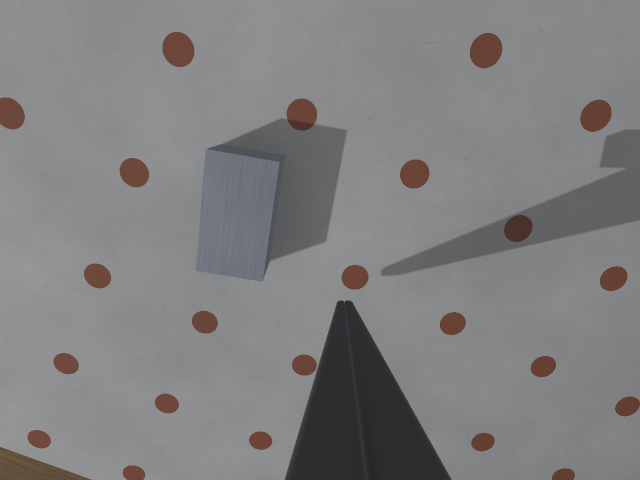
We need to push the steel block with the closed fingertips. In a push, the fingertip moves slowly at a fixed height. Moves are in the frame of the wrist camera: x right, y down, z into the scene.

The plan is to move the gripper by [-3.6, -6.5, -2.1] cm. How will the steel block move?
It slides, and turns counterclockwise by about 25° (seen from above).

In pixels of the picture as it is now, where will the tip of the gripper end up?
[248, 135]

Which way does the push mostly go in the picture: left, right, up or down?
up
